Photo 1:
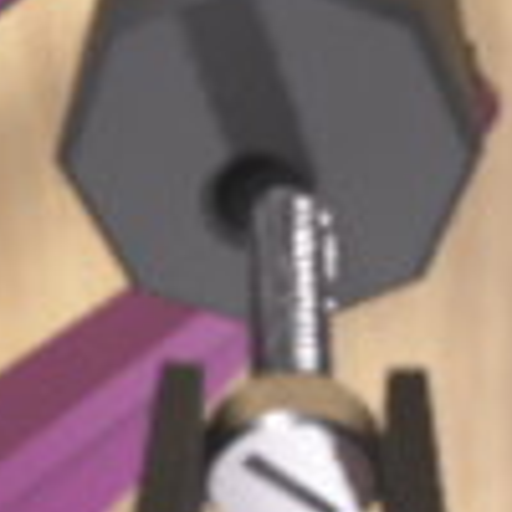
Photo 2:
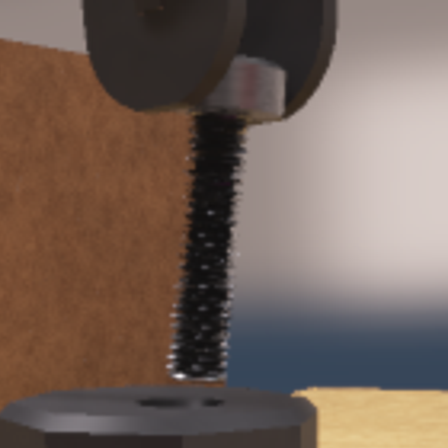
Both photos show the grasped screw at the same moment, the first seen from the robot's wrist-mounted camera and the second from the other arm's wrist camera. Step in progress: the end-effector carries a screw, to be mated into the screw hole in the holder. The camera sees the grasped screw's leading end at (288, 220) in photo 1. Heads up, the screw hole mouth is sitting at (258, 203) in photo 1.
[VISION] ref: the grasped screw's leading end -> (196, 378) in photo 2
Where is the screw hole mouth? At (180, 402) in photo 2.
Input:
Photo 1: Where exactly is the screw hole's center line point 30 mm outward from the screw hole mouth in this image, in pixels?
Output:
(247, 436)

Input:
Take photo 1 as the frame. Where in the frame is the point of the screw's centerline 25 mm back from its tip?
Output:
(292, 443)

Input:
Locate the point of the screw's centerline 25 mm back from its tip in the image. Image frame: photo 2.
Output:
(220, 110)

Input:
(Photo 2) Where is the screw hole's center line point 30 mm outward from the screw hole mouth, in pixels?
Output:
(178, 76)

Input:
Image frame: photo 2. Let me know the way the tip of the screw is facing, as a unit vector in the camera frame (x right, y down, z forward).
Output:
[-0.08, 0.97, 0.22]

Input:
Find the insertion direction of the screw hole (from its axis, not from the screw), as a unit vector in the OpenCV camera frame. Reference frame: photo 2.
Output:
[0.01, 0.98, 0.17]

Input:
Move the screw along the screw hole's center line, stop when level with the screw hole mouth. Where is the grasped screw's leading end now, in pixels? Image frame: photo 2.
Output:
(196, 400)

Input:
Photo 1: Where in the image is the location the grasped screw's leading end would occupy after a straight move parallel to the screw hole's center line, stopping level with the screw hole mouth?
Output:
(288, 205)

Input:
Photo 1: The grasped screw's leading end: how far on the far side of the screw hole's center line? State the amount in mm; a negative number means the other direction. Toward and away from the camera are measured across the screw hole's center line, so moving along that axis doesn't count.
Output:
0

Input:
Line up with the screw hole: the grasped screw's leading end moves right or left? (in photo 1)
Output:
left

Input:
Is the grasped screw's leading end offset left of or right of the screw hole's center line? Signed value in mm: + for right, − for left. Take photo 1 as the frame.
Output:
2

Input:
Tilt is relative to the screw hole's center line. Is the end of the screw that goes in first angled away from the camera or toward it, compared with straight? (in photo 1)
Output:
toward

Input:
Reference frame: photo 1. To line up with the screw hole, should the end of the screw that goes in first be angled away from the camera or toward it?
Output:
away

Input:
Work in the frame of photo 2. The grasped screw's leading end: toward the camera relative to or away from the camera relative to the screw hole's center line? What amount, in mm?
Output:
away, 2 mm

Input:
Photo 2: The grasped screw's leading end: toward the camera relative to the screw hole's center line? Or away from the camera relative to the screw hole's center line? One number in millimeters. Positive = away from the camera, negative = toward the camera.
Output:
2
